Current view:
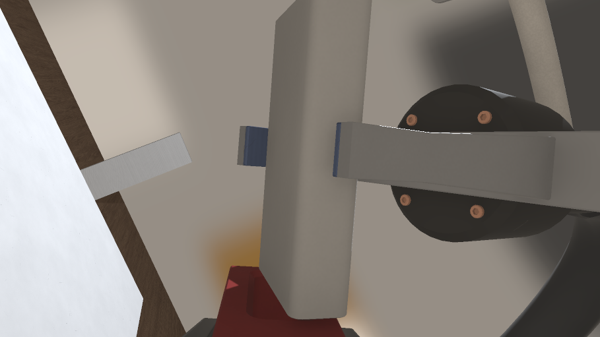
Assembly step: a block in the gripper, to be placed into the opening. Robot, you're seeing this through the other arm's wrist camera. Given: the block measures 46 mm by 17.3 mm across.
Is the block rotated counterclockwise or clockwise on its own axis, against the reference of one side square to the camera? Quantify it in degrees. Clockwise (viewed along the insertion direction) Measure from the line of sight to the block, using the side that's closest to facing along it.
18 deg counterclockwise

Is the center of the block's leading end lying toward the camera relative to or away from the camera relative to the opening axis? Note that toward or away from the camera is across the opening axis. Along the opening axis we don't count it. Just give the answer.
Toward

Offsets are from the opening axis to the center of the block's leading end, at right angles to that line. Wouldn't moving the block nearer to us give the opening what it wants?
No

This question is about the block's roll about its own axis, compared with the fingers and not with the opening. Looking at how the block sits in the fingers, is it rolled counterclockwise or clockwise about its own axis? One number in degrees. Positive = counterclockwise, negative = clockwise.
-19

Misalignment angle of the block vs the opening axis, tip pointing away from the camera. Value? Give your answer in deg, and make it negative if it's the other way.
+3

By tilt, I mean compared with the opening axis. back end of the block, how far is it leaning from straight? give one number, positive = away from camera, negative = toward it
-3°

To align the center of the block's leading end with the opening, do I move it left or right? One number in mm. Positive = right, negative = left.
-5

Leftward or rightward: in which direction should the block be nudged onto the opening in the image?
Leftward

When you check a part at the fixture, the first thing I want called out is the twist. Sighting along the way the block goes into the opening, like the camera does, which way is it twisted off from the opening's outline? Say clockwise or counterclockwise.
counterclockwise

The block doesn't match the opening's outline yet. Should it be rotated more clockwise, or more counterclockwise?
It should be rotated more clockwise.
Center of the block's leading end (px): (297, 288)
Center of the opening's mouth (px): (280, 291)
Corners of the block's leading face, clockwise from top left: (257, 266), (301, 265), (350, 317), (290, 320)
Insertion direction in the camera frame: [-0.07, 1.00, 0.01]
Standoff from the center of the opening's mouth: 4 mm
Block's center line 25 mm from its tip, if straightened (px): (302, 211)
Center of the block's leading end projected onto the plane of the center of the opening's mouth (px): (296, 299)
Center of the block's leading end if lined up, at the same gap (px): (281, 280)
